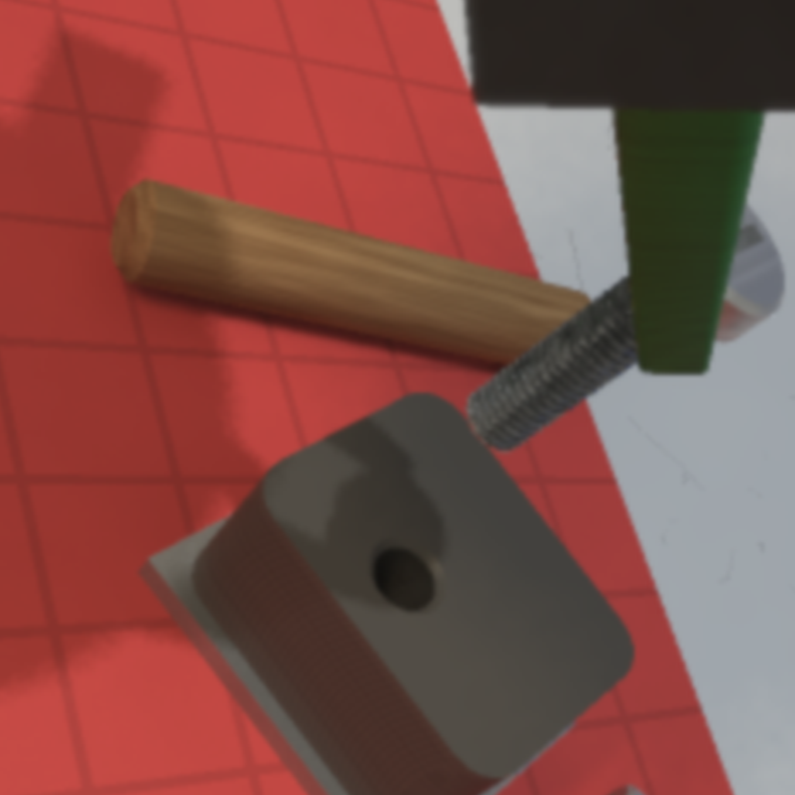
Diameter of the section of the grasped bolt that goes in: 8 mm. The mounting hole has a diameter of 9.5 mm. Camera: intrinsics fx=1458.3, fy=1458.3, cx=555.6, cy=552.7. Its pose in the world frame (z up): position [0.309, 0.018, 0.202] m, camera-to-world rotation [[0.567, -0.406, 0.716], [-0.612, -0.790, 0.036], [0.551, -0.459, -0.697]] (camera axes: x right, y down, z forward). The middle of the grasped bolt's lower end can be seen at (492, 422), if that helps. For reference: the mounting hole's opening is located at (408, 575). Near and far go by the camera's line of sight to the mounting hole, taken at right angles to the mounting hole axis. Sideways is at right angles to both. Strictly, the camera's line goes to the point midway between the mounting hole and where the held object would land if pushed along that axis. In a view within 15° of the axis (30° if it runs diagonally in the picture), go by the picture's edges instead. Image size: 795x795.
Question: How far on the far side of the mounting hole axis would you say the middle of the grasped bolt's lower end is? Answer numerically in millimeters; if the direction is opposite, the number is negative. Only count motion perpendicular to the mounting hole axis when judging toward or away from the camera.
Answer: -7.2
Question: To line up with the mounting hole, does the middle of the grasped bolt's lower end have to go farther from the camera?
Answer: Yes
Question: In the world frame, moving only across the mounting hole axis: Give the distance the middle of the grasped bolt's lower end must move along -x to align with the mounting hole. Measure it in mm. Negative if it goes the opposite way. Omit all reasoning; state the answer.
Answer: -8.1
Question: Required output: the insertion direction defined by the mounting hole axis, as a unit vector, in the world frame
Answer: [0.00, 0.00, -1.00]
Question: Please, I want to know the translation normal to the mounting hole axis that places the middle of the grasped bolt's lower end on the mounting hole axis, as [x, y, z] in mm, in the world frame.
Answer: [8.1, -5.1, 0.0]
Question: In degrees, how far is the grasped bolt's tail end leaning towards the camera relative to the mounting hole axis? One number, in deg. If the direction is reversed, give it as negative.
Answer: -3
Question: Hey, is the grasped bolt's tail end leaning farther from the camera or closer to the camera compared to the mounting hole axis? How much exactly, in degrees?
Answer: Farther, 3 degrees
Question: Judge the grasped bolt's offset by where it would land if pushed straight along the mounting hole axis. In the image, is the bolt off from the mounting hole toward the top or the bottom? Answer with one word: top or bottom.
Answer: top
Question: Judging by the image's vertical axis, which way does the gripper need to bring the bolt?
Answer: Down
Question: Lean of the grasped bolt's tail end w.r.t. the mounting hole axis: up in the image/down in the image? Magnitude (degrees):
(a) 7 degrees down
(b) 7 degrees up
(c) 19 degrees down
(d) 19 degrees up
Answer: a
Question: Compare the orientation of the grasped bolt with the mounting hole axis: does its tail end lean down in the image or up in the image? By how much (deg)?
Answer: Down, 7 degrees
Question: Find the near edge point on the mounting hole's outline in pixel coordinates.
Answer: (388, 594)
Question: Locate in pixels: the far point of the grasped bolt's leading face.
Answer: (507, 407)
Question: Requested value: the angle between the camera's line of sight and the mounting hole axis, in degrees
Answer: 41 degrees
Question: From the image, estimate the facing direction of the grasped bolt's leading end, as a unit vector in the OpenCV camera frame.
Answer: [-0.65, 0.40, 0.64]
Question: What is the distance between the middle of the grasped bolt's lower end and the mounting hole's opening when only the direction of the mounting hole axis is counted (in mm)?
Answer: 36.6 mm
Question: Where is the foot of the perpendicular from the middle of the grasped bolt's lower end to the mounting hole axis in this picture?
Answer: (560, 433)
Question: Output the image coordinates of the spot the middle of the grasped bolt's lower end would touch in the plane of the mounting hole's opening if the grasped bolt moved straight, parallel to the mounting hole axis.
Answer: (344, 570)
